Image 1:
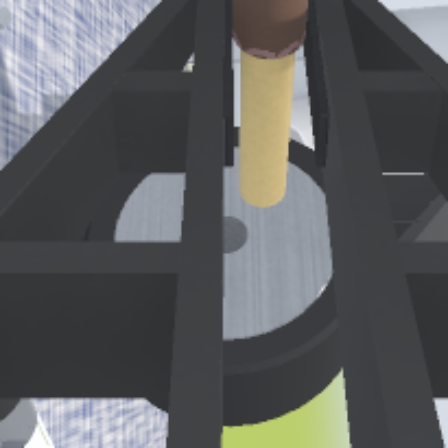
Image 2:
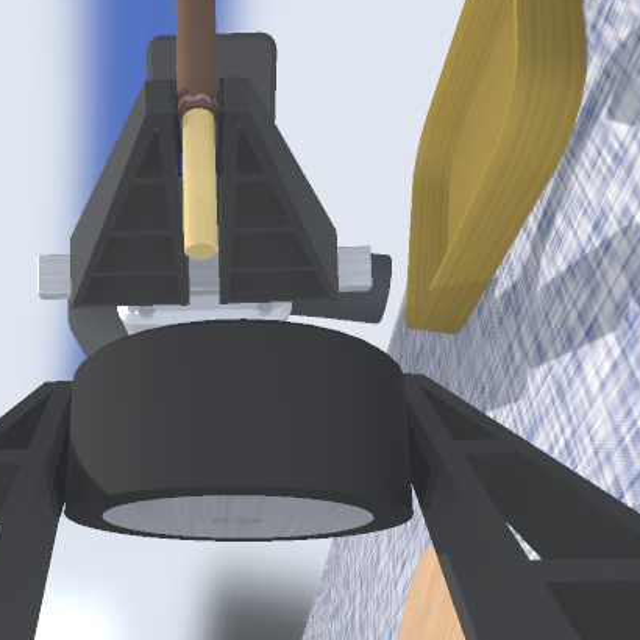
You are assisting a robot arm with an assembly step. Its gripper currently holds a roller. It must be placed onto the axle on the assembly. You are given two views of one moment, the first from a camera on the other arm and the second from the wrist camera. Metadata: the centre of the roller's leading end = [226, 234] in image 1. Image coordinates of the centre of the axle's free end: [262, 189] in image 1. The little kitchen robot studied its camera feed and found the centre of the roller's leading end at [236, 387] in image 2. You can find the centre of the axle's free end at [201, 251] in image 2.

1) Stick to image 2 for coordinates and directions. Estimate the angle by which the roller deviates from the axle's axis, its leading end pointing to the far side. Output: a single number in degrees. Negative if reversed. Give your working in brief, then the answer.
Leading end at [236, 387]
10 mm back along its center line: [236, 463]
If it were straight, that would be at [239, 463]
The difference has a component of 0.2 px to the far side
At about 1.98 px/mm, that's 0.2 / 1.98 = 0.1 mm
Its rear end leans asin(0.1 / 10) = 1° that way, so its leading end points to the near side
So: -1

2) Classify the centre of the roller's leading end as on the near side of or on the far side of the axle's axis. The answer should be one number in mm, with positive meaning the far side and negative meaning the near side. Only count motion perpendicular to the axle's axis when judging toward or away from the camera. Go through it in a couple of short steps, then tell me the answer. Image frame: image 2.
Image 2: leading end at [236, 387], axle at [201, 251]
Image 1: leading end at [226, 234], axle at [262, 189]
Let g be the gap along the axis, d the offset away from image 2's camera, and s the offset to the right in image 2
s ≈ 4.4 mm
In image 2 it looks 16.7 mm out along the axis: 0.85 g + 0.53 d - 0.01 s = 16.7
In image 1 it looks 6.6 mm out along the axis: 0.58 g + 0.82 d + 0.03 s = 6.6
Solving: g = 26.4 mm, d = -10.8 mm
So: -10.8

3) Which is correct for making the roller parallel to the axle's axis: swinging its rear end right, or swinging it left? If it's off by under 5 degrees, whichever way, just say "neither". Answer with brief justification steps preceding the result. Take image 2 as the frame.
Leading end at [236, 387]
10 mm back along its center line: [236, 463]
If it were straight, that would be at [239, 463]
The difference has a component of 2.7 px left
At about 8.08 px/mm, that's 2.7 / 8.08 = 0.3 mm
Its rear end leans asin(0.3 / 10) = 2° that way, so its leading end points right
So: neither

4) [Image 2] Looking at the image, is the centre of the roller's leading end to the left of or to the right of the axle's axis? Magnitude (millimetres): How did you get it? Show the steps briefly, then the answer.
Leading end at [236, 387], axle at [201, 251]
Gap along the axis ≈ 26.7 mm
Pushed straight on, it lands at [230, 206]
Its miss has a component of 30.2 px right
Scale that way ≈ 6.84 px/mm
Offset = 30.2 / 6.84 = 4.4 mm
So: 4.4 mm right
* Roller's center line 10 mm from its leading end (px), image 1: [228, 271]
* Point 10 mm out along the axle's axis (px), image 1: [260, 237]
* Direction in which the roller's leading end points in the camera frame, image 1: [-0.03, -0.70, -0.72]
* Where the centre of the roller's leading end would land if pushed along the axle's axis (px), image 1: [225, 114]

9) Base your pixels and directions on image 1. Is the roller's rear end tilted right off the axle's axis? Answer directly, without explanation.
Yes
